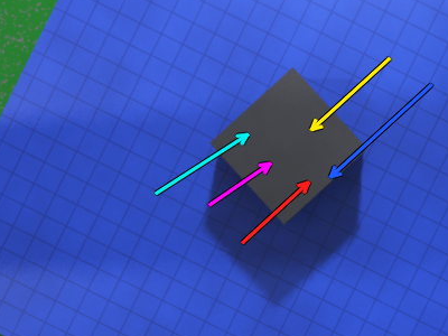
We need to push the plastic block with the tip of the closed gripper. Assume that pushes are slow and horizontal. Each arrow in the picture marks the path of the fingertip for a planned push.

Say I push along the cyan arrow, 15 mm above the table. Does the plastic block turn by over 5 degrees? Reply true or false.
true
